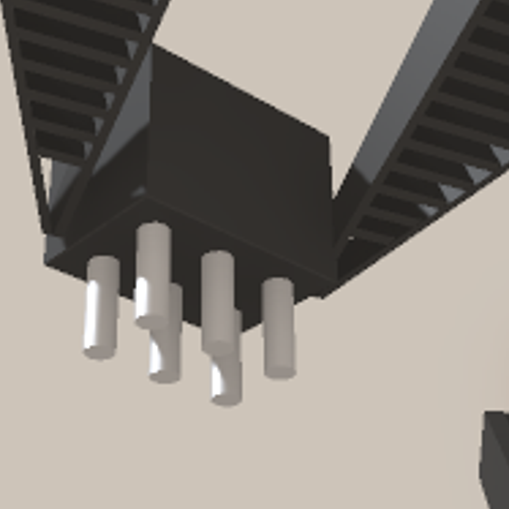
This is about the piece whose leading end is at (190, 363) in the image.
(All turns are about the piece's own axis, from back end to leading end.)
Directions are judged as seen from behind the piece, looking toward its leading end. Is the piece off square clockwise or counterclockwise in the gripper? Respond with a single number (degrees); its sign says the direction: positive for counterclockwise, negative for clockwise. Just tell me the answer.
16
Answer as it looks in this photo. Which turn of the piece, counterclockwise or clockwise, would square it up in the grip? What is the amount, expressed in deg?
Counterclockwise, 16 degrees
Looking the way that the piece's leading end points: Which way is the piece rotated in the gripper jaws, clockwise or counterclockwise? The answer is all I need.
Counterclockwise
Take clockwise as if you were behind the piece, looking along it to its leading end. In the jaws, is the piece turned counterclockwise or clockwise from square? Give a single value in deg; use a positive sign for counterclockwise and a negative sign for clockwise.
16
